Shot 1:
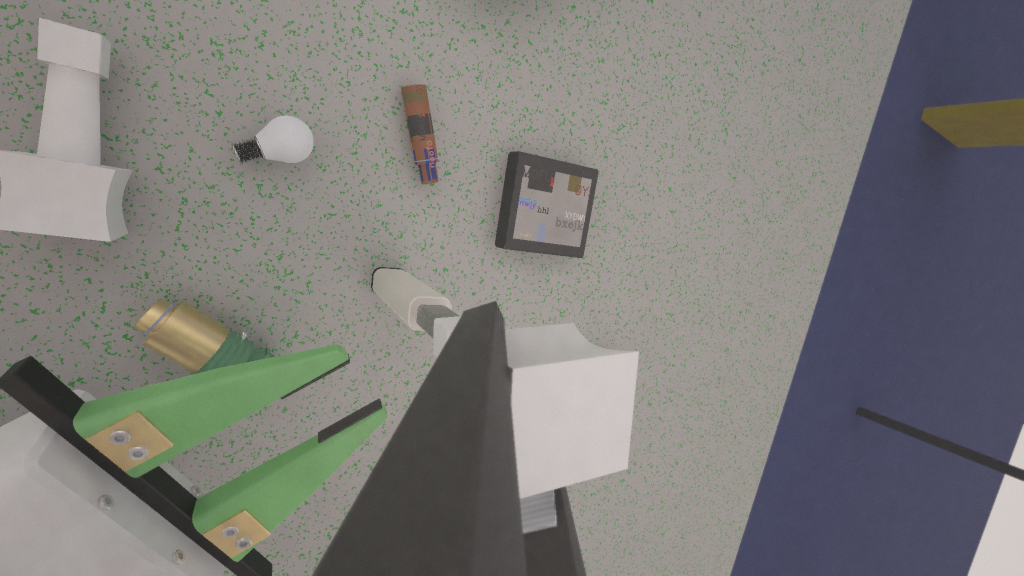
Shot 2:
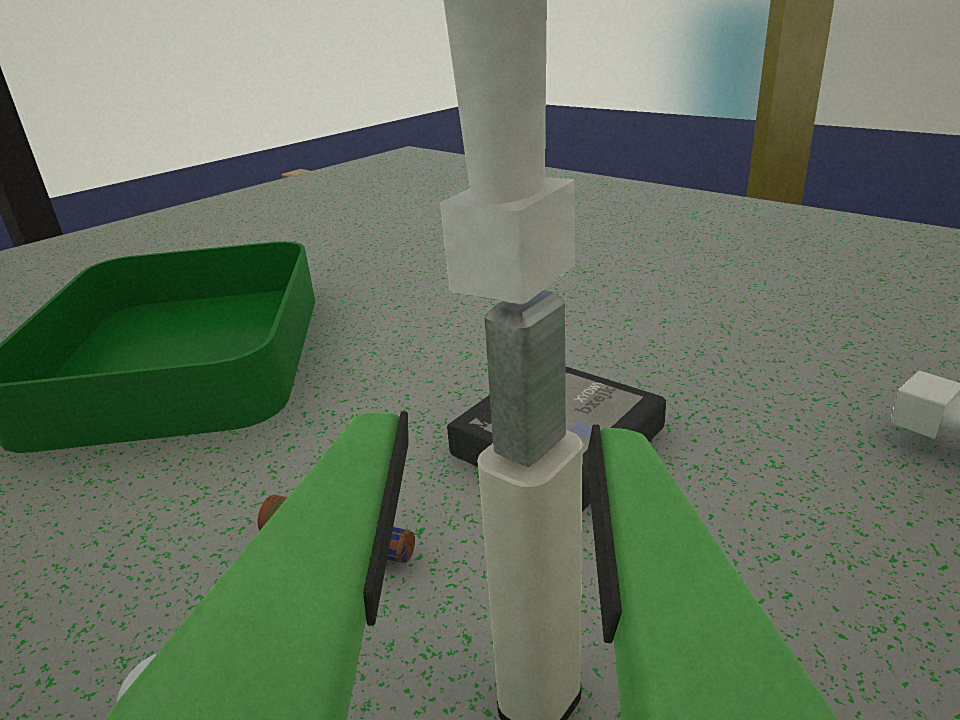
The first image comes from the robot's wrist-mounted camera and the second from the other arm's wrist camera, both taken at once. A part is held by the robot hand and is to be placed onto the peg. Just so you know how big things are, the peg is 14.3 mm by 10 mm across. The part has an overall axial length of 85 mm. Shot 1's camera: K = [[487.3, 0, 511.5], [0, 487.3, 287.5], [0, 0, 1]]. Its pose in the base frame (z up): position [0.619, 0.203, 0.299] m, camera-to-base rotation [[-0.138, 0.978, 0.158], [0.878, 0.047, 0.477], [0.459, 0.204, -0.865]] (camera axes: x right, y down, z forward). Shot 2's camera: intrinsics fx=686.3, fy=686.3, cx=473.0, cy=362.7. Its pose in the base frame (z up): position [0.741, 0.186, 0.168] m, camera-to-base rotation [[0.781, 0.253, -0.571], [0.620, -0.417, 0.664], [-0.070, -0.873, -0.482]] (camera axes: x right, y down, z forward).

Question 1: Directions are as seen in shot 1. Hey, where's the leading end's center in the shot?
x=456, y=334

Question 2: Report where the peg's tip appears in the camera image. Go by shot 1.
x=455, y=334

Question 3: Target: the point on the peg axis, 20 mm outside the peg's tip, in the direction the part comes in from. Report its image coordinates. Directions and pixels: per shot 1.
x=474, y=349

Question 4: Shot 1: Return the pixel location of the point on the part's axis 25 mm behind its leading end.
x=481, y=353

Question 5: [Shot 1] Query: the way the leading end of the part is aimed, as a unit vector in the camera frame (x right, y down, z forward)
[-0.46, -0.19, 0.87]

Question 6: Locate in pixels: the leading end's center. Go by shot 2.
x=513, y=278

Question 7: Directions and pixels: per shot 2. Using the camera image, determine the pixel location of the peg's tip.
x=524, y=298

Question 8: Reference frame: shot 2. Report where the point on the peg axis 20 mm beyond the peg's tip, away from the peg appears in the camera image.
x=520, y=190

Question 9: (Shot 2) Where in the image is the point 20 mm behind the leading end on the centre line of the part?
x=506, y=165

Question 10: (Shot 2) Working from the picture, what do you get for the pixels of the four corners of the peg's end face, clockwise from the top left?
x=494, y=305, x=527, y=286, x=554, y=292, x=522, y=312

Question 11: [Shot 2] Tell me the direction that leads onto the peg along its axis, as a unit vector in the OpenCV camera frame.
[0.07, 0.87, 0.48]

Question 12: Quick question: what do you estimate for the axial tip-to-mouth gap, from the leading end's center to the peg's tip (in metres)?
0.0043 m

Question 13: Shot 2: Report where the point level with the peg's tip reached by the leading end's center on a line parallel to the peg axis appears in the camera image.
x=514, y=300

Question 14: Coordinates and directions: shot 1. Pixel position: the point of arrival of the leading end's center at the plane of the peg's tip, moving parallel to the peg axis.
x=452, y=331

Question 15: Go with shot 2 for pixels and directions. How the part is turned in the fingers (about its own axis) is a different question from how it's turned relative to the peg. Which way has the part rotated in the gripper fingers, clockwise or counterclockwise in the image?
Clockwise

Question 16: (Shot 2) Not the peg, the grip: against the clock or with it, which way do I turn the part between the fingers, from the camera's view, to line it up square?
against

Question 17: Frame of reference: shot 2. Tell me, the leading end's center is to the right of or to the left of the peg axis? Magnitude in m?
Left, 0.0018 m

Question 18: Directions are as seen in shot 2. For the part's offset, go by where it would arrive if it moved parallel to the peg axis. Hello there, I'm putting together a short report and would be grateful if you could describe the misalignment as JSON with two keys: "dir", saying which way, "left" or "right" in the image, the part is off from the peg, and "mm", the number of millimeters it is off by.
{"dir": "left", "mm": 1.8}

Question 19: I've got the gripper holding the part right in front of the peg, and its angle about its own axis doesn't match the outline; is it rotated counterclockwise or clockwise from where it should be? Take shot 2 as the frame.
It's rotated 6° counterclockwise from where it should be.

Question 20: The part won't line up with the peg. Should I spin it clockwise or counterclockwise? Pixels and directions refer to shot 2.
Spin it 6° clockwise.

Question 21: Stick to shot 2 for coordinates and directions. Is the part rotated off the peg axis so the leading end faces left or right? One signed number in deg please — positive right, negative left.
+1

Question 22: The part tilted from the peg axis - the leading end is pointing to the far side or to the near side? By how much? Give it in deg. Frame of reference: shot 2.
Near side, 1°
